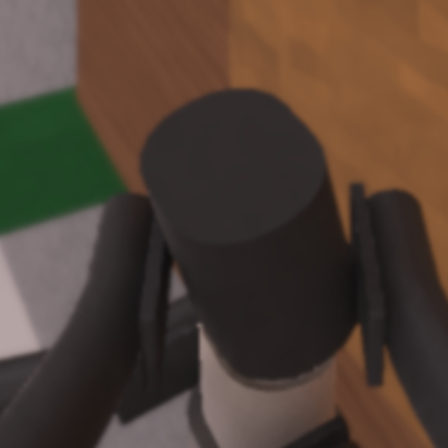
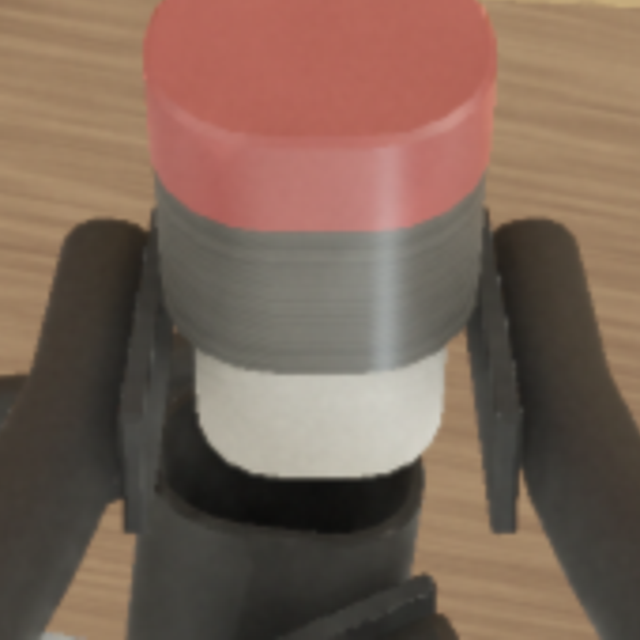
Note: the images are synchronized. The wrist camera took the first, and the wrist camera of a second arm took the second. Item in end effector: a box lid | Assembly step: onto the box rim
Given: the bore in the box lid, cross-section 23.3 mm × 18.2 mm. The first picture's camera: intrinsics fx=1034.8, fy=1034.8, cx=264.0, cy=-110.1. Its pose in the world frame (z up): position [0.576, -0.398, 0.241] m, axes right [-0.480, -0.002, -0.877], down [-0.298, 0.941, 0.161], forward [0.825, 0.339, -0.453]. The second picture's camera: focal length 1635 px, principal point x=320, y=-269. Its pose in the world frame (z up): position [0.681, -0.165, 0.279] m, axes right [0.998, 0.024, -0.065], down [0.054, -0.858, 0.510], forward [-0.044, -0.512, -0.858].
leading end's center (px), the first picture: x=274, y=295
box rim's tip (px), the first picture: x=266, y=332
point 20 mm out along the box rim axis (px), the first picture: x=265, y=212
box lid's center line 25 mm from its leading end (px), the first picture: x=232, y=167
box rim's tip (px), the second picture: x=320, y=391
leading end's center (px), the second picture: x=285, y=457
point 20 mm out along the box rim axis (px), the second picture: x=320, y=529
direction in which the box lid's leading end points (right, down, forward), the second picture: [0.11, -0.96, -0.25]
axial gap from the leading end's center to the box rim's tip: 8.8 mm
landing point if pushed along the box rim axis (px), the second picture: x=284, y=393
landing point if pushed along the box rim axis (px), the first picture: x=274, y=347

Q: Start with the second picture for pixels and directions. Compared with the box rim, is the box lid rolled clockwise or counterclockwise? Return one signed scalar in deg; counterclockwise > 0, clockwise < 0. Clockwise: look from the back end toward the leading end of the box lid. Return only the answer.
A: 3

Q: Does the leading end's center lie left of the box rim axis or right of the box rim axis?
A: left

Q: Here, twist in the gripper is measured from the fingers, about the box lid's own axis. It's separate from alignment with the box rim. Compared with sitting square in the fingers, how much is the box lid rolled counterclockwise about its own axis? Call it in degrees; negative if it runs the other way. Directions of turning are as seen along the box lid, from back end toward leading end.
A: 29

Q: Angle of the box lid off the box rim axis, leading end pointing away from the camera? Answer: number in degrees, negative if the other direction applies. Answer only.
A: 16

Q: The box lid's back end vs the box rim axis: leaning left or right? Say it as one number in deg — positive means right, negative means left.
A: -7

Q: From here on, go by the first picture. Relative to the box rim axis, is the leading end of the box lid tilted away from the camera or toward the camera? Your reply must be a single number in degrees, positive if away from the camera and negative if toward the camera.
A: 13

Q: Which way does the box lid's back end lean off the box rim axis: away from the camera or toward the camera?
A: toward
